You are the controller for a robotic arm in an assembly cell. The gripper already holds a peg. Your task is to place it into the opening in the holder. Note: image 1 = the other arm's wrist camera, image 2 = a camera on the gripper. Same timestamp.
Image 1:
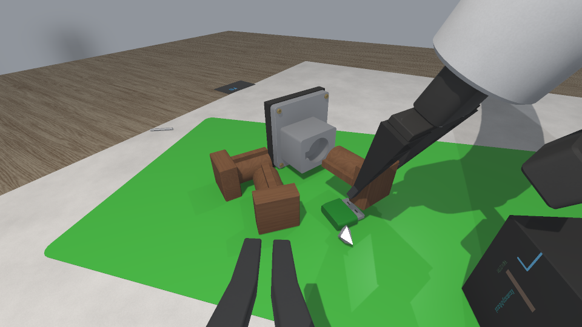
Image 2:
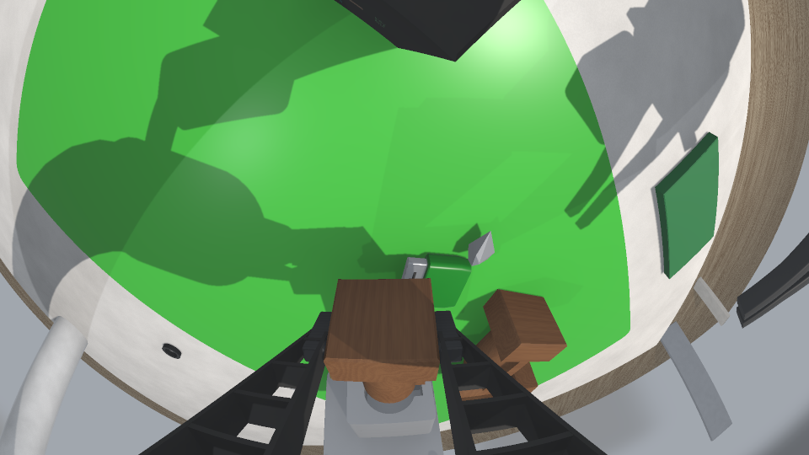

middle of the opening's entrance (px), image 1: (318,150)
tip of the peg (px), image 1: (334,157)
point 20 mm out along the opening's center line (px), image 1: (330,157)
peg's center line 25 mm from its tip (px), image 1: (351,167)
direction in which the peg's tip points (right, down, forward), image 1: [-0.61, -0.44, 0.66]
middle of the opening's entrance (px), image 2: (389,390)
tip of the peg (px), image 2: (389,379)
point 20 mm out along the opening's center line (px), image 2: (387,378)
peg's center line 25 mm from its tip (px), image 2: (387,359)
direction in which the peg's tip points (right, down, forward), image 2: [0.00, 0.81, 0.59]
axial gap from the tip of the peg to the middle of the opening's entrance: 28 mm
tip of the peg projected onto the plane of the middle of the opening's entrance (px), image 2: (391,395)
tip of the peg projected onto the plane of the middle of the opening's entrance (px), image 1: (318,148)

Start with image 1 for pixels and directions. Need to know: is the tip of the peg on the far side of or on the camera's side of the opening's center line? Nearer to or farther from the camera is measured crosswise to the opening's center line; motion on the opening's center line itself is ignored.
camera's side

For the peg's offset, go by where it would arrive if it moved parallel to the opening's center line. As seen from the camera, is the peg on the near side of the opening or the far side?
near

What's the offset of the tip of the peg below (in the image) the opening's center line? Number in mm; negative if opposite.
-2

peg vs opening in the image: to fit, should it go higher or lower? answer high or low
low

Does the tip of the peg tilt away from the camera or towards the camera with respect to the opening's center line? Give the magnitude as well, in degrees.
0°

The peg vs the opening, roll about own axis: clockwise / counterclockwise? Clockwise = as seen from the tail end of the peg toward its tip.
clockwise

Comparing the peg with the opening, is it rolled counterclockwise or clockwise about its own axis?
clockwise

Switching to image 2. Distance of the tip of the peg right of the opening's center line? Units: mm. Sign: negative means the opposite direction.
1
